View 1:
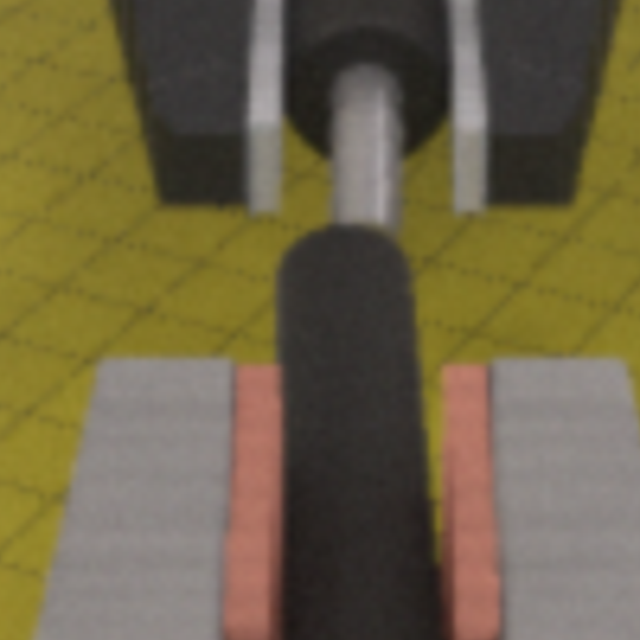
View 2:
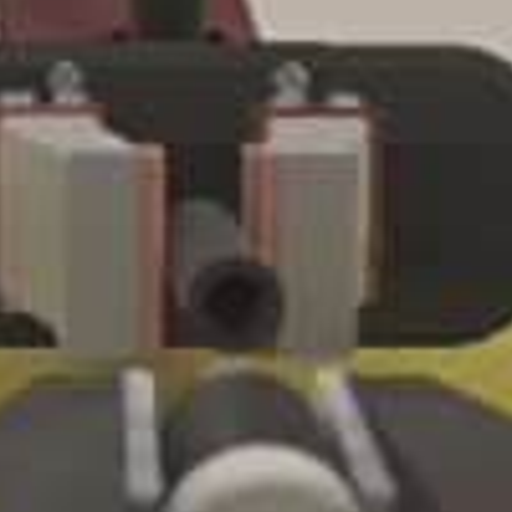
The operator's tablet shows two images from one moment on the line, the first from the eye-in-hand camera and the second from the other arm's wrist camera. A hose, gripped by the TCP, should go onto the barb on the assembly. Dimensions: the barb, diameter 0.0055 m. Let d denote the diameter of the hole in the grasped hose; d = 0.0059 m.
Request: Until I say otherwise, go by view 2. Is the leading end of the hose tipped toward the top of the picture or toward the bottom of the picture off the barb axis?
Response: Up
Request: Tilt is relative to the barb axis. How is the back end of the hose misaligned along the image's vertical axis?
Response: Tilted down
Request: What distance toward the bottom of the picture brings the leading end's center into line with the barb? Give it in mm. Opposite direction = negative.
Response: 4.4
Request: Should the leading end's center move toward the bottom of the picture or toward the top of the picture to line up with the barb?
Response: Down
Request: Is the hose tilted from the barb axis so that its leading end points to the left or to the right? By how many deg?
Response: Right, 2°
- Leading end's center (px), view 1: [343, 280]
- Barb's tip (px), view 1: [366, 245]
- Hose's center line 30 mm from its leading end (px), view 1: [360, 564]
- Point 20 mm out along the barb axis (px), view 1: [366, 404]
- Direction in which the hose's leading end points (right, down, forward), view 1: [-0.04, -0.62, 0.78]
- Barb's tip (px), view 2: [225, 384]
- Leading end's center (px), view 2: [235, 305]
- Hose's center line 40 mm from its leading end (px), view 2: [201, 244]
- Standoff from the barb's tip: 11.9 mm
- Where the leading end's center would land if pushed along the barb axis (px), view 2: [243, 333]
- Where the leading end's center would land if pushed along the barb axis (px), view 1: [344, 190]
